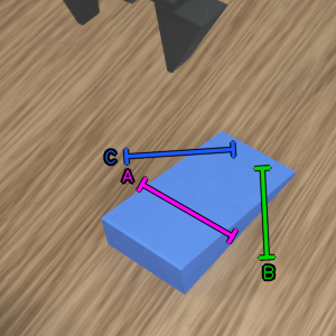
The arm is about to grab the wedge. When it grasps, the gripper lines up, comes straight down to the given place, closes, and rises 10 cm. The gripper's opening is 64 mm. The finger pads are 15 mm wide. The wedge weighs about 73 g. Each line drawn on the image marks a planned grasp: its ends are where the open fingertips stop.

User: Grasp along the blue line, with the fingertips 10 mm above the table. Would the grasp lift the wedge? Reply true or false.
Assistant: false
